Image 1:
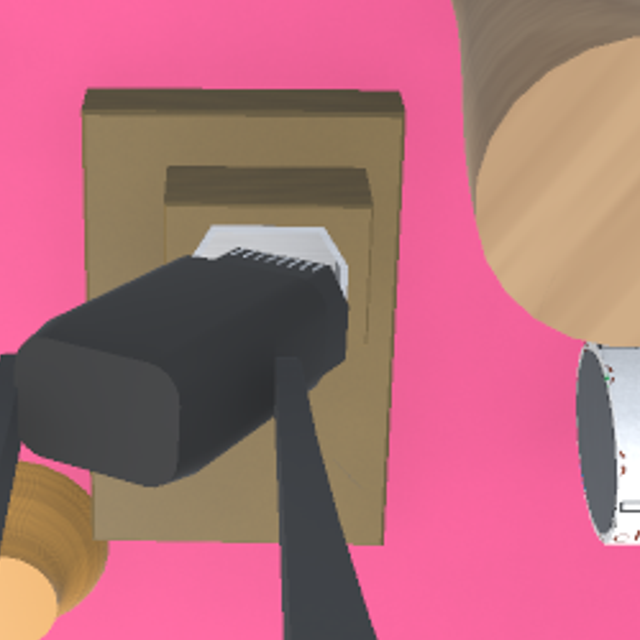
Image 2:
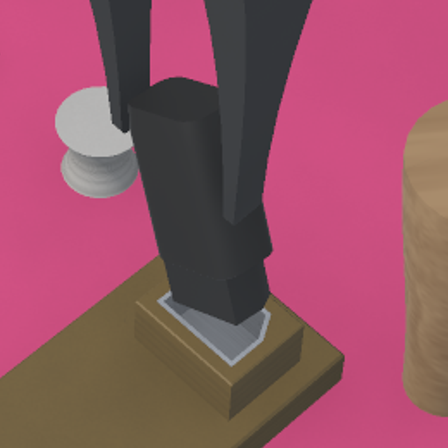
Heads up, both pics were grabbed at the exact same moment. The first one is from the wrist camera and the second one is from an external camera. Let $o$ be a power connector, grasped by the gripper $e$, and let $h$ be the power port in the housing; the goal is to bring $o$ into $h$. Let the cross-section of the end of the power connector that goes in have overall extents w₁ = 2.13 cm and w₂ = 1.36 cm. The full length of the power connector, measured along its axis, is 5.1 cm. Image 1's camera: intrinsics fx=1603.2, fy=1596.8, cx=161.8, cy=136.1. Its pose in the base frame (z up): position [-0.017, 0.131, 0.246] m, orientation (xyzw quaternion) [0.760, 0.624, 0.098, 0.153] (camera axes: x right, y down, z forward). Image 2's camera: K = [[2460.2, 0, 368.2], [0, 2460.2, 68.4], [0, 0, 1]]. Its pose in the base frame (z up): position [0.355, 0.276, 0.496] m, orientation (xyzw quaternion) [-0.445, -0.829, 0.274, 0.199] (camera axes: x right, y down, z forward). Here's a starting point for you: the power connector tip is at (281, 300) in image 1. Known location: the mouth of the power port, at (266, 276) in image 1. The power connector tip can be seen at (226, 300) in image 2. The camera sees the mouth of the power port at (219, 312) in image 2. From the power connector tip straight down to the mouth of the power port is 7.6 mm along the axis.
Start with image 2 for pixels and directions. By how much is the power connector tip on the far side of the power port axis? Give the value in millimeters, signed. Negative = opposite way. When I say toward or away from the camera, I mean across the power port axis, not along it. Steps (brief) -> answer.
Image 2: tip at (226, 300), power port at (219, 312)
Image 1: tip at (281, 300), power port at (266, 276)
Let g be the gap along the axis, d the offset away from image 2's camera, and s the offset to the right in image 2
s ≈ 1.4 mm
In image 2 it looks 2.9 mm out along the axis: 0.55 g + 0.83 d = 2.9
In image 1 it looks 3.6 mm out along the axis: 0.44 g - 0.7 d - 0.56 s = 3.6
Solving: g = 7.6 mm, d = -1.5 mm
Answer: -1.5
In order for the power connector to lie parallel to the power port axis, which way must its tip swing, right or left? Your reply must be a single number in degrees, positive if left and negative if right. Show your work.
Tip at (226, 300)
50 mm back along its center line: (182, 103)
If it were straight, that would be at (236, 166)
The difference has a component of 59.3 px left
At about 4.71 px/mm, that's 59.3 / 4.71 = 12.6 mm
Its tail end leans asin(12.6 / 50) = 15° that way, so its tip points right
Answer: 15
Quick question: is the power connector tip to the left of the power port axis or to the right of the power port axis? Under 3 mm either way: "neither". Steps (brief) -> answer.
Tip at (226, 300), power port at (219, 312)
Gap along the axis ≈ 7.6 mm
Pushed straight in, it lands at (225, 318)
Its miss has a component of 6.0 px right
Scale that way ≈ 4.41 px/mm
Offset = 6.0 / 4.41 = 1.4 mm
Answer: neither
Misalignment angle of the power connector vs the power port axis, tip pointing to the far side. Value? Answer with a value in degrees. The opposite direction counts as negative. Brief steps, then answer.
If it were straight, the power connector would be seen about 34° from end-on
It's seen about 60° from end-on
Its tail end leans 60 - 34 = 26° to the far side, so its tip points to the near side
Answer: -26
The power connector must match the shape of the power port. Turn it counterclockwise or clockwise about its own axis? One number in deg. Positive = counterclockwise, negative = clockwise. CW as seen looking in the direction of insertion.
0
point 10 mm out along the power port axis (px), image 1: (268, 306)
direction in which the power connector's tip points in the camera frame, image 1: [0.50, -0.17, 0.85]
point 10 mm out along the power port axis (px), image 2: (221, 288)
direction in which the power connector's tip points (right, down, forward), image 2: [0.17, 0.89, 0.42]
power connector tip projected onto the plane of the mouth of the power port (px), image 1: (280, 277)
